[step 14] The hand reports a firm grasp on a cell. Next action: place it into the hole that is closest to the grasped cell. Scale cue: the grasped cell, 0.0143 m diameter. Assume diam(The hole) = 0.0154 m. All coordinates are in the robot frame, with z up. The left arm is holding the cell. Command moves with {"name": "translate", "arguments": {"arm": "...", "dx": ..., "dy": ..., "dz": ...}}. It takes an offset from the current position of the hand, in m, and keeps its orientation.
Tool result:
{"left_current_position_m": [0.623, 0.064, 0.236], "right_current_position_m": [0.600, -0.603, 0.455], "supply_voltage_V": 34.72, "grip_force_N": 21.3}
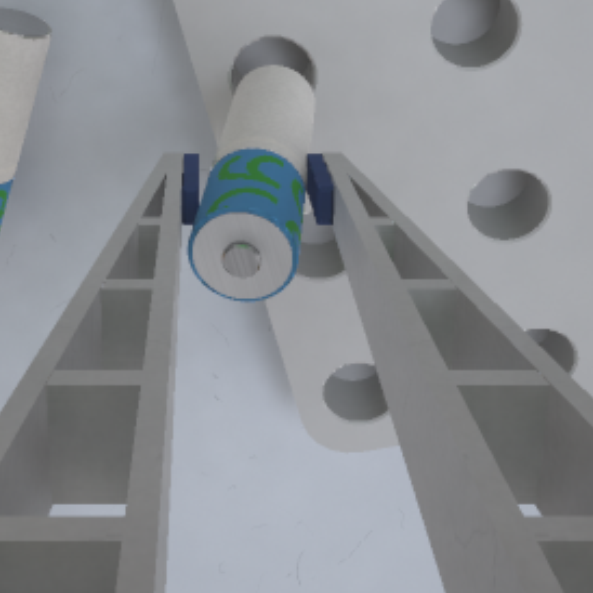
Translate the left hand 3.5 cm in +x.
{"name": "translate", "arguments": {"arm": "left", "dx": 0.035, "dy": 0.000, "dz": 0.000}}
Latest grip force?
21.3 N
